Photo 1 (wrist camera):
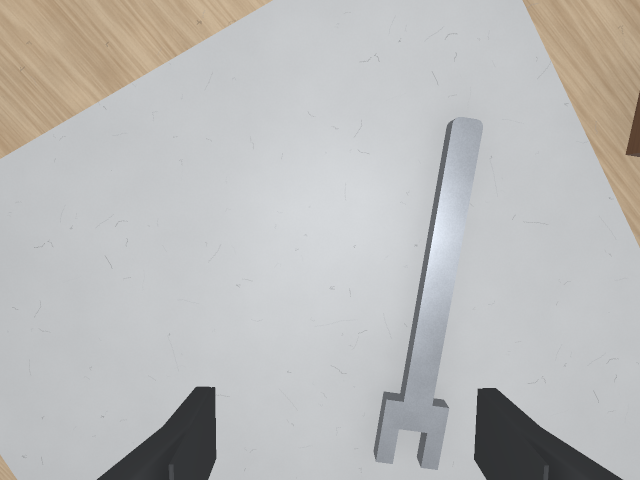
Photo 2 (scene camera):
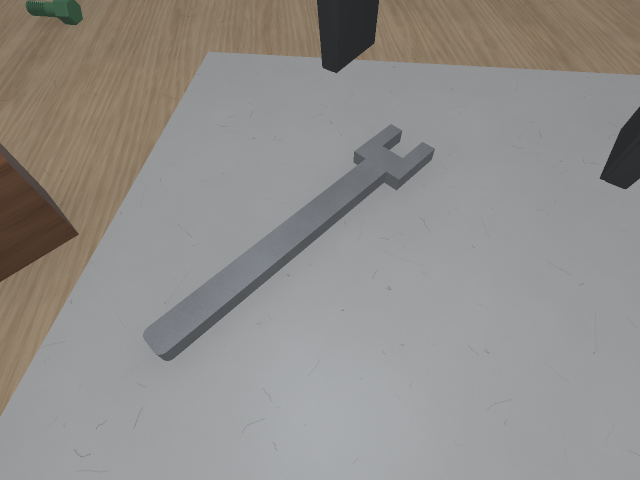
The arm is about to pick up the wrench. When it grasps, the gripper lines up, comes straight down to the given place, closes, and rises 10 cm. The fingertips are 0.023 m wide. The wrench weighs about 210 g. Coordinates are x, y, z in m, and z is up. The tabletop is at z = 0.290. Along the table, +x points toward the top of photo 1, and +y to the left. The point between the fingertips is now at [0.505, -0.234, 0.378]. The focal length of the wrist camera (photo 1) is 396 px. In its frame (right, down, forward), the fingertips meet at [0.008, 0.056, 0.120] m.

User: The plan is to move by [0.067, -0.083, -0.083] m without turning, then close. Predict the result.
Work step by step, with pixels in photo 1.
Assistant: Open fingertips: [421, 201] and [578, 203]
Their height above the table: 0.005 m
Way in: clear.
The fingers overlap it by 0.004 m from their tips.
Width at the pads: 0.023 m
Once gripped, the pads press on it head-on.
Weight: about 210 g
Center of mass: [431, 313], 0.058 m horizontally from the middle of where it's gripped
The pads can hold that.
Answer: It's held firmly, and lifts cleanly.

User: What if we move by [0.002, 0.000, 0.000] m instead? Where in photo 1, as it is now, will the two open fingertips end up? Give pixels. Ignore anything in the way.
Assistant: [217, 415] and [477, 417]

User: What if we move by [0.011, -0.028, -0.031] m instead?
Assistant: [309, 350] and [516, 351]
